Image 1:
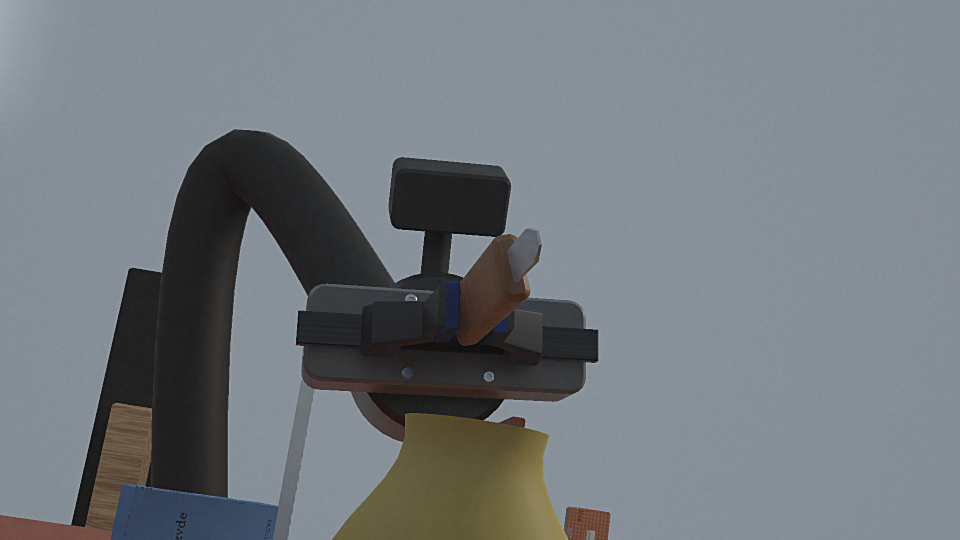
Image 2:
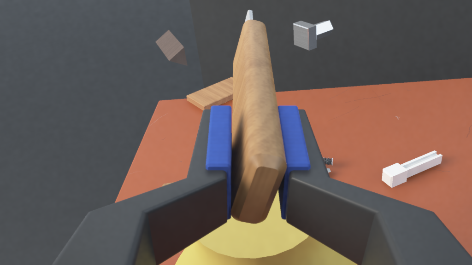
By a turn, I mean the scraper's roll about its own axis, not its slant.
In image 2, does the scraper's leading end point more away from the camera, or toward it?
away

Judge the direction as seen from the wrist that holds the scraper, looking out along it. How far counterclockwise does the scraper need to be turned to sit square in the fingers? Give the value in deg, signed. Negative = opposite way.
14
